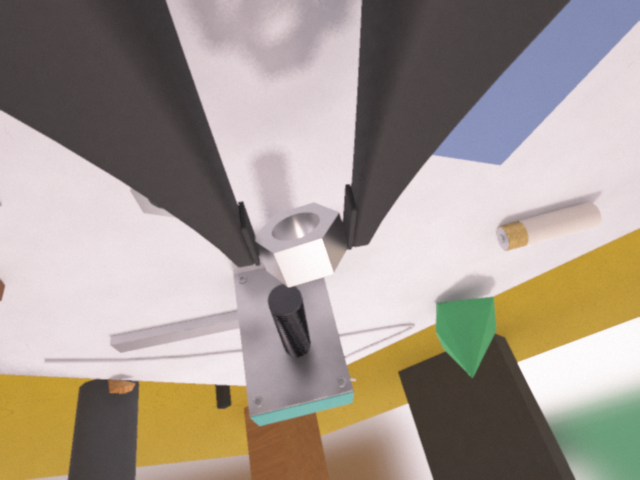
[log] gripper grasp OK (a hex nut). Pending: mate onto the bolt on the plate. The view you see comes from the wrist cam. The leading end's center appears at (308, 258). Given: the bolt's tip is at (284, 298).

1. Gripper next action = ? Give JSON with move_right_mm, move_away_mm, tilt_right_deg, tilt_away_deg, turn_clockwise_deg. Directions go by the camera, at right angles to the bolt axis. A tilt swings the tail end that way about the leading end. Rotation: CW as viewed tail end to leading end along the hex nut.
{"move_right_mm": -11.9, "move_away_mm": 8.2, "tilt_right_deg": 9, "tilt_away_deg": -27, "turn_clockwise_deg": 0}
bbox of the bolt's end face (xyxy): [268, 284, 300, 314]
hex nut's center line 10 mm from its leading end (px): (299, 234)
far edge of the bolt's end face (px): (282, 284)
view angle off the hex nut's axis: 57.2°
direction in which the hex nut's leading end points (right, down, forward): [0.28, 0.81, 0.51]
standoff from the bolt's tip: 4.38 cm
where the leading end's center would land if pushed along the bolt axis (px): (314, 309)
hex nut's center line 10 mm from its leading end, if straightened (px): (305, 243)
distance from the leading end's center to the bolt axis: 1.45 cm
